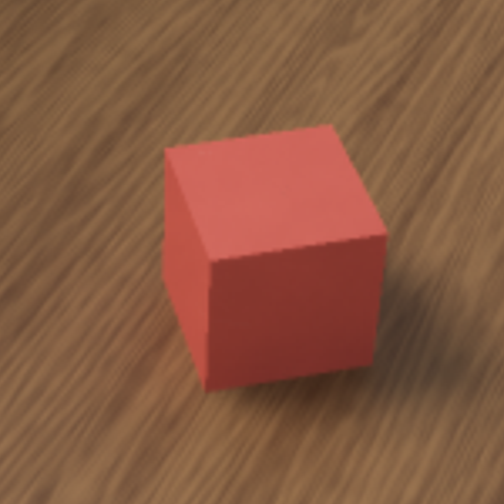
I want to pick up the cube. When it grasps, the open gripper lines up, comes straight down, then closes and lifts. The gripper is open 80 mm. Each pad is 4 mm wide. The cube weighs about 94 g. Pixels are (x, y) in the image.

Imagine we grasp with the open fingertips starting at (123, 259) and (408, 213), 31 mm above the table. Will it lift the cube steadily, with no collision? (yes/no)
yes
